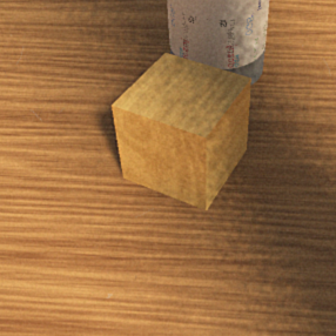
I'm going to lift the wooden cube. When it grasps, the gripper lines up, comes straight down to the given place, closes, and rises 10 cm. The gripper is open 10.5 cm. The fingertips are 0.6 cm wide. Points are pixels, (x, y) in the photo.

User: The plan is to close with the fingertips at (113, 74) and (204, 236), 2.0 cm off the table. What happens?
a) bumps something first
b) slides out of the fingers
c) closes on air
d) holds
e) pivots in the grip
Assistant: b
